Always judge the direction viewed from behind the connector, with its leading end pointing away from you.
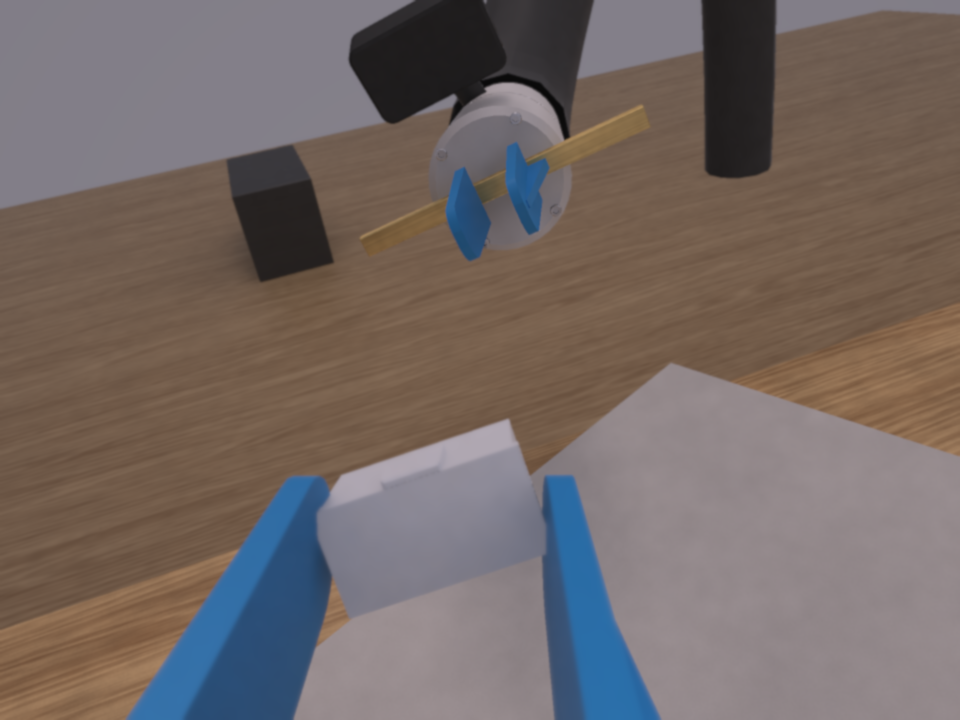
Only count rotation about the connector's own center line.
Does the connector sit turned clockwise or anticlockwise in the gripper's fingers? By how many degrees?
Anticlockwise, 19°
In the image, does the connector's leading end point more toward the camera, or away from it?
Away
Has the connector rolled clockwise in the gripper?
No
